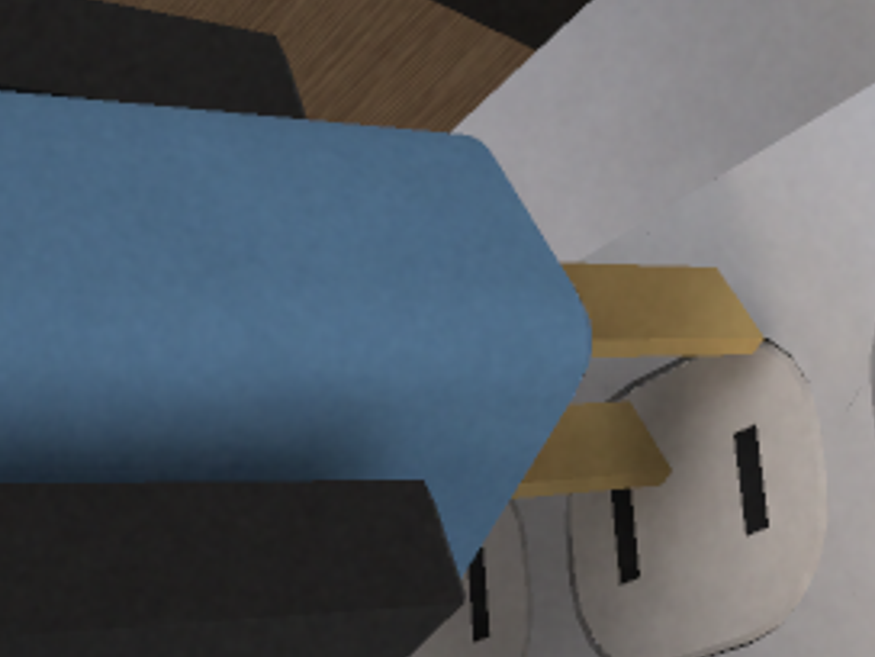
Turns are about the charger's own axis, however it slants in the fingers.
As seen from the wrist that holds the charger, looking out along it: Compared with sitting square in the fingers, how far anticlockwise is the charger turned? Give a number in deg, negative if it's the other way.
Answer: 10
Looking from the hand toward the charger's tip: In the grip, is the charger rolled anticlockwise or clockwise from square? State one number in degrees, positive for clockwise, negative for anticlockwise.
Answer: -10
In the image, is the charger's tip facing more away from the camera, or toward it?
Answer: away
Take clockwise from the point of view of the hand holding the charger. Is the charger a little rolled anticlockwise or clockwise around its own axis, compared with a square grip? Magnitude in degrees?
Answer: 10° anticlockwise
